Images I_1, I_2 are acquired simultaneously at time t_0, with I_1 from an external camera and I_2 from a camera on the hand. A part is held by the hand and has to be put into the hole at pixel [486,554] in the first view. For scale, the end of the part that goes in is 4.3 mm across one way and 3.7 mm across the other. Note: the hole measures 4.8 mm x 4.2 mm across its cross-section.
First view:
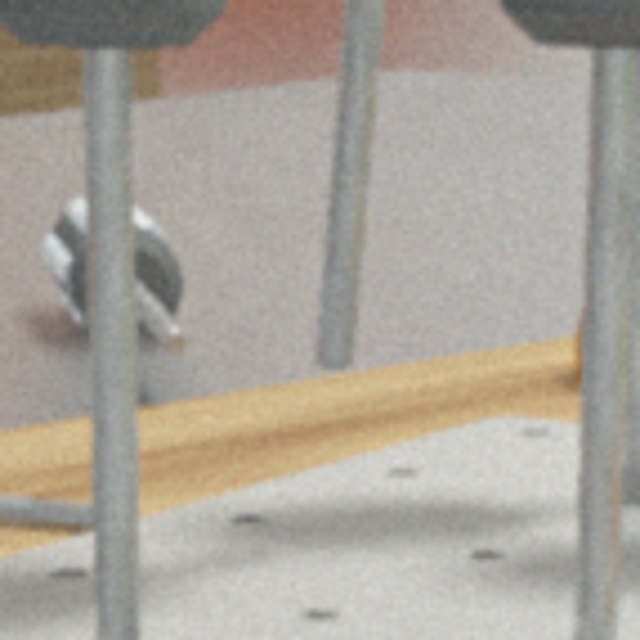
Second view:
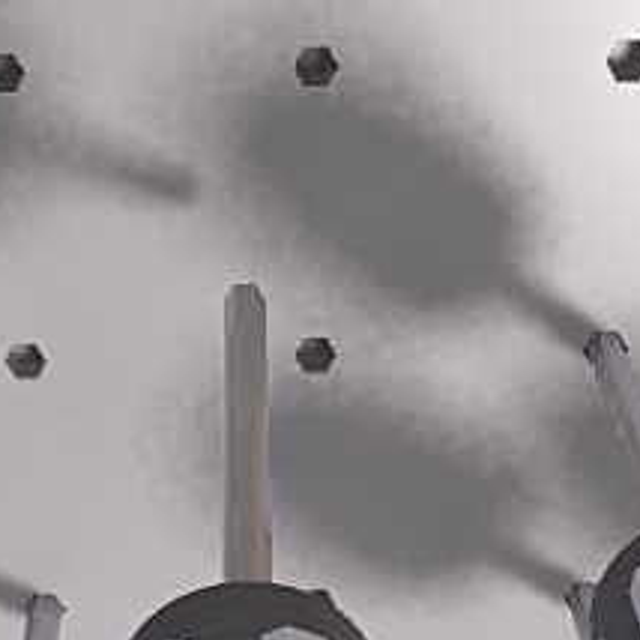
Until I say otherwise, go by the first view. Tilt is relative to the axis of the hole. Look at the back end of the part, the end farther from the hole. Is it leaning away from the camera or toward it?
Toward it
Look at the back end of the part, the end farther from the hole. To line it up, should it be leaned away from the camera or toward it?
Away
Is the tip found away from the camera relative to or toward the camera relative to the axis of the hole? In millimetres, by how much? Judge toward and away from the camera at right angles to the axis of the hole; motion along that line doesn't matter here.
away, 1.3 mm
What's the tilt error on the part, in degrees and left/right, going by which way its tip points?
4.8° left
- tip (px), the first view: (334, 366)
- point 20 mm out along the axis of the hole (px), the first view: (489, 375)
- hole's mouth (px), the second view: (315, 356)
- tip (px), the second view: (244, 298)
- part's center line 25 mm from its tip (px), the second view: (246, 423)
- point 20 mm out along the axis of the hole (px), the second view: (322, 429)
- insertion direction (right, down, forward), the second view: [-0.01, -0.57, 0.82]
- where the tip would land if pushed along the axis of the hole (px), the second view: (243, 229)
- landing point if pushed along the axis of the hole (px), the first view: (333, 550)
